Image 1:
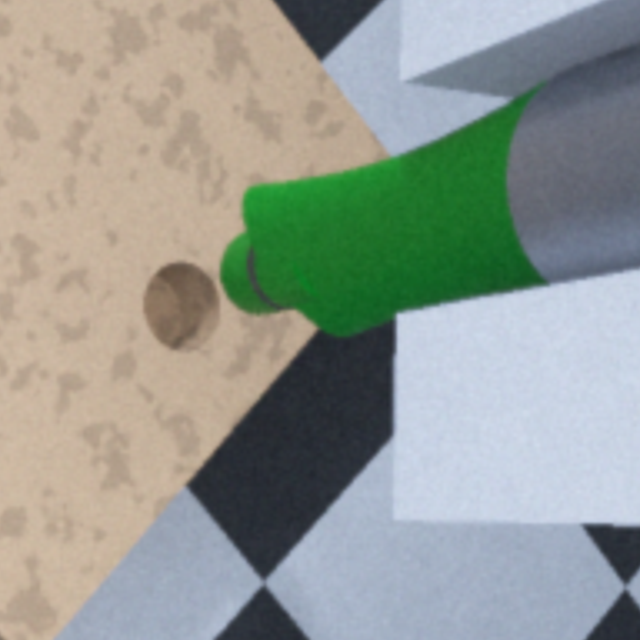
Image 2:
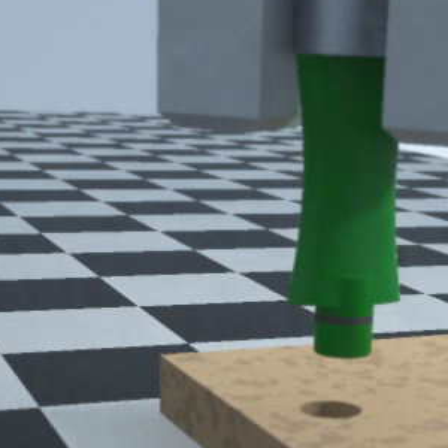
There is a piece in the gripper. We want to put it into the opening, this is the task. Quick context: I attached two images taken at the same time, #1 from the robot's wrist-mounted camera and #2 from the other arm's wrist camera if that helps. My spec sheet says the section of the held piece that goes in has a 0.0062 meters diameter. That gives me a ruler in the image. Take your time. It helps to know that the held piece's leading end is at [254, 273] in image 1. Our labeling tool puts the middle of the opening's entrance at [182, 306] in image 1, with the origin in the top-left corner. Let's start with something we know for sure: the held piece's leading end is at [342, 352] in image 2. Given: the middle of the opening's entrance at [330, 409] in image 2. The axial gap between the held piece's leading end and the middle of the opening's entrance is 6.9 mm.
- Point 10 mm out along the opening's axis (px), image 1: [262, 287]
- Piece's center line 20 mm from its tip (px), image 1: [457, 222]
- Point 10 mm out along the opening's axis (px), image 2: [334, 319]
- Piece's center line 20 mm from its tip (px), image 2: [350, 161]
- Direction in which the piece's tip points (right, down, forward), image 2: [-0.04, 0.97, 0.25]
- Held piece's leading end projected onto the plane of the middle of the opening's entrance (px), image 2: [339, 415]
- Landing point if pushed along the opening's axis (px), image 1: [200, 287]

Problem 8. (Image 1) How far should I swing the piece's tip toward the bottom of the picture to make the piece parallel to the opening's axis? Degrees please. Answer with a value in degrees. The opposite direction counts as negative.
0

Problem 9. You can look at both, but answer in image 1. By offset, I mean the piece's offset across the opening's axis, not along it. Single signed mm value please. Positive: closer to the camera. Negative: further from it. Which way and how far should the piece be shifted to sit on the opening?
1.9

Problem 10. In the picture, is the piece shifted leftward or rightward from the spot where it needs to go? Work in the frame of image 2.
It's shifted rightward.

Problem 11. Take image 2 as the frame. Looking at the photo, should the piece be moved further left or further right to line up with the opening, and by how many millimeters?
Further left, 1.0 mm
